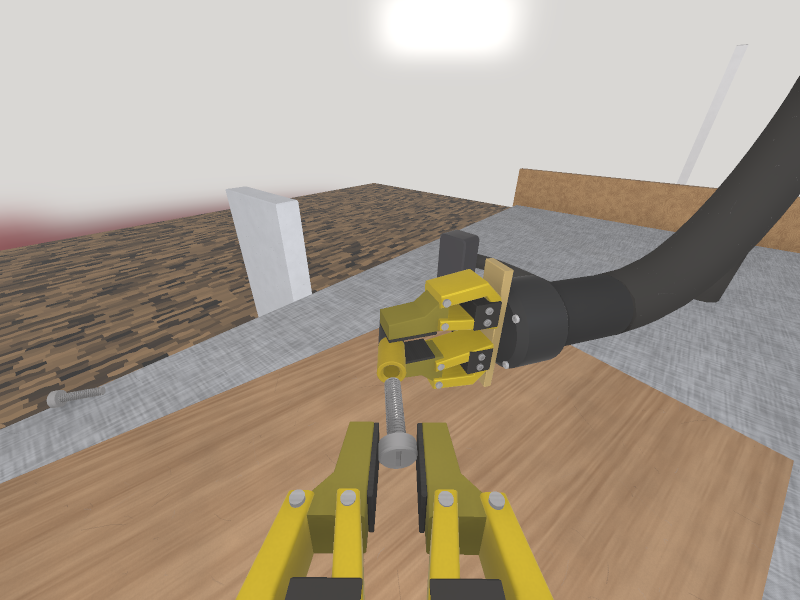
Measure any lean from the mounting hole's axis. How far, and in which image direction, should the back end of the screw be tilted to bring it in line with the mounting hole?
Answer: 3° to the left
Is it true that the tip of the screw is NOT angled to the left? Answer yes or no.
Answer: no
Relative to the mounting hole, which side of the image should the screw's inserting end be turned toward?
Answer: Right
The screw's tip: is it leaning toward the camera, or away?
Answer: toward
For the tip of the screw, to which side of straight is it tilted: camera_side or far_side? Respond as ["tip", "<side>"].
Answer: ["tip", "camera_side"]
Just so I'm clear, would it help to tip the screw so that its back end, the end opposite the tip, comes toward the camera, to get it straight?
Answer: Yes
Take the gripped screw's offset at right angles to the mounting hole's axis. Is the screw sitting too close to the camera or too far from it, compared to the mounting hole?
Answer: Too close
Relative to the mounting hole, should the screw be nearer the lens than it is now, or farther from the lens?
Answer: Farther
